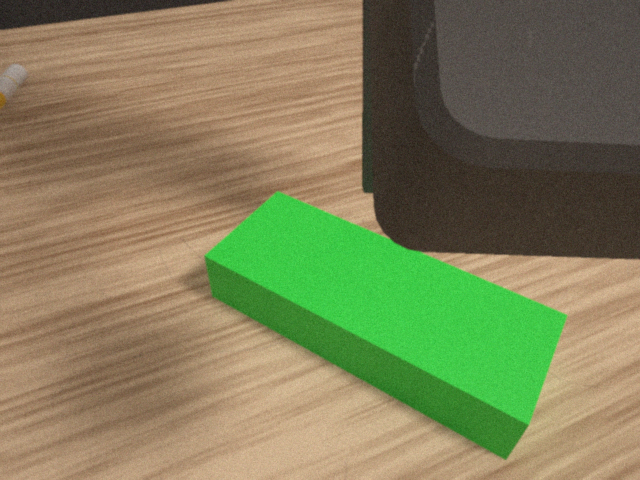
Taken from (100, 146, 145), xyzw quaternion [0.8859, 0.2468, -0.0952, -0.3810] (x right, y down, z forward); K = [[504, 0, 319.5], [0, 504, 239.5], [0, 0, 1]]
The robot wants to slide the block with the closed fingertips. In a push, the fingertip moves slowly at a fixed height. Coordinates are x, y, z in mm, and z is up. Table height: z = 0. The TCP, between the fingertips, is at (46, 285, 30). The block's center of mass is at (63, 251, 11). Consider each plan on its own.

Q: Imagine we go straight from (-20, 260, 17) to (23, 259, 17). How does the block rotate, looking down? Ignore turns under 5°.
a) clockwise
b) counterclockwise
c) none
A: c

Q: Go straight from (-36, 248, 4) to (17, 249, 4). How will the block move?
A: It slides along with almost no turn.

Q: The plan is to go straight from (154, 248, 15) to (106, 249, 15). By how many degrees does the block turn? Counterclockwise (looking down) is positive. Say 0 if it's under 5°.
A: 0

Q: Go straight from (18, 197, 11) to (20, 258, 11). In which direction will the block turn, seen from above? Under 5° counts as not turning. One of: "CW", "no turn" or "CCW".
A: CW

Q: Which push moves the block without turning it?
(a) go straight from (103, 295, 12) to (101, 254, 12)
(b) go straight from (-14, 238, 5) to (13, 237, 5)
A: (b)

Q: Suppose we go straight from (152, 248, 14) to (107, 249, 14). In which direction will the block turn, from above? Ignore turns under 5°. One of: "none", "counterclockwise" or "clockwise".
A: none

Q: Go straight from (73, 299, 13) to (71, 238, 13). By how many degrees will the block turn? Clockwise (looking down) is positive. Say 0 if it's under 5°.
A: 22
